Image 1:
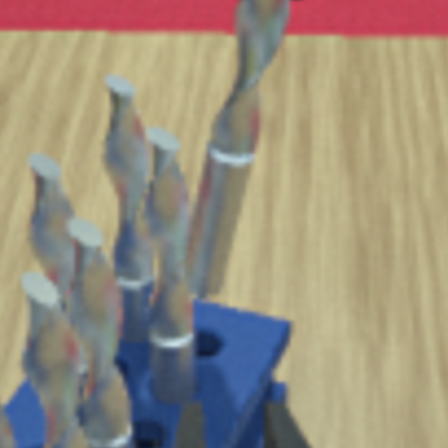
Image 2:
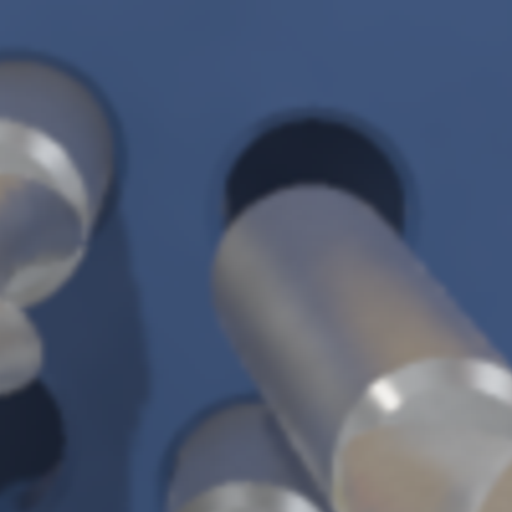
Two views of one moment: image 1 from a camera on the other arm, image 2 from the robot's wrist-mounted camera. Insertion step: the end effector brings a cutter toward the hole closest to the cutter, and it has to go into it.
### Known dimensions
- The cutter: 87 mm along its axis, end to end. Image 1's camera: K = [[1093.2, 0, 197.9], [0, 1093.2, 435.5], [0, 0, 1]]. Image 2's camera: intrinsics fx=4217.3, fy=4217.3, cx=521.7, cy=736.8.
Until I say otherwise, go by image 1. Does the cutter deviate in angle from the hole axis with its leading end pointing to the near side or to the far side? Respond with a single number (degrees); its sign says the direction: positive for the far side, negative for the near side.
3
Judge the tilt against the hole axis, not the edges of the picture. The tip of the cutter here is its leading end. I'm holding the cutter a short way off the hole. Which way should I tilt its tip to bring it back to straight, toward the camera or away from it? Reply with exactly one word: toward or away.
toward
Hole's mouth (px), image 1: (200, 342)
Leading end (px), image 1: (199, 286)
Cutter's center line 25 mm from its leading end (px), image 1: (219, 200)
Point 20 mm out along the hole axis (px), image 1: (199, 277)
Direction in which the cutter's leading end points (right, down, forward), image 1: [-0.17, 0.66, 0.73]
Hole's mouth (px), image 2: (313, 213)
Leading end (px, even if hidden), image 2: (304, 278)
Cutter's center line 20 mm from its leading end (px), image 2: (372, 370)
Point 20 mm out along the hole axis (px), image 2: (303, 290)
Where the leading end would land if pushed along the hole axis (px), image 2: (313, 213)
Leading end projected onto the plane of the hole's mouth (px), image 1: (200, 342)
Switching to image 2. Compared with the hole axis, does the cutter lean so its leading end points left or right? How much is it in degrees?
11° left
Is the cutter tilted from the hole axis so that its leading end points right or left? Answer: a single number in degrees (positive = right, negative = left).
-11
